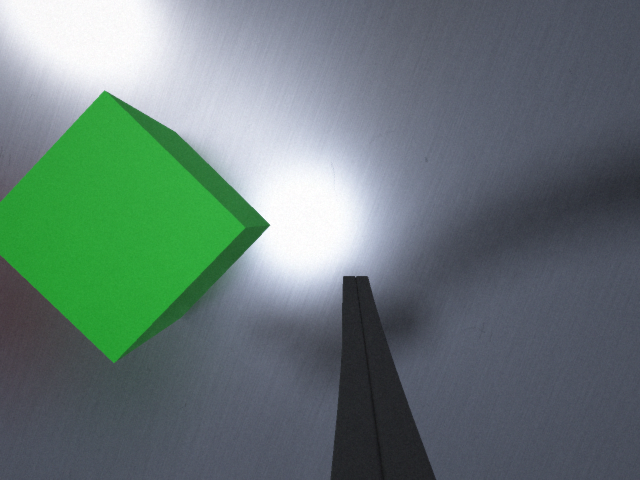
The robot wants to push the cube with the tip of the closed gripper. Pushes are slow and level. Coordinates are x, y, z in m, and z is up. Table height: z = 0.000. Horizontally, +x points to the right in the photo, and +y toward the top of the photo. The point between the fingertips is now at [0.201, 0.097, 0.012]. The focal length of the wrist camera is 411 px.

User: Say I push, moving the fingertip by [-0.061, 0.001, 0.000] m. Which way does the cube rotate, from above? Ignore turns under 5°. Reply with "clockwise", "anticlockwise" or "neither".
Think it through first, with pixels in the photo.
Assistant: The push goes from [354, 294] to [174, 291].
In the photo, it goes mostly left.
The center of mass is at [150, 227]. Projected to the push's height, it's at [165, 226].
The push's line passes below the center of mass.
Pushing left, below the center of mass, turns it clockwise.
Answer: clockwise

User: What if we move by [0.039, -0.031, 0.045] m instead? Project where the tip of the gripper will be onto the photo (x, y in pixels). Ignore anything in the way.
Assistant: [534, 460]
